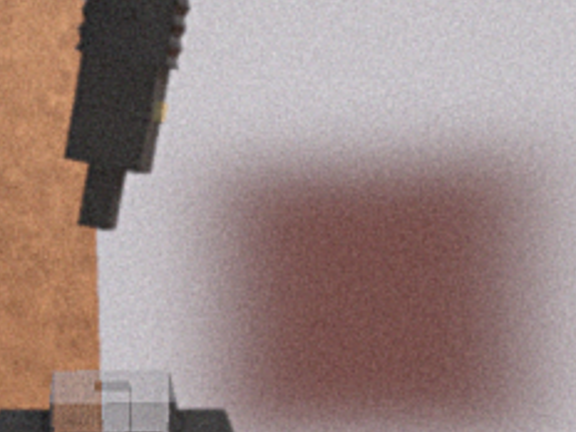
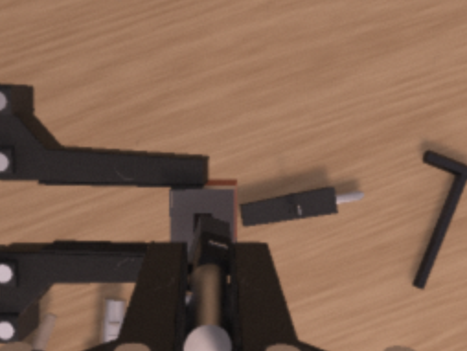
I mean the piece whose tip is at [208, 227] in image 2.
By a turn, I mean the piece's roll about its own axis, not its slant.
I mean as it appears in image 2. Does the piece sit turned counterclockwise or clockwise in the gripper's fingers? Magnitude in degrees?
clockwise, 16°
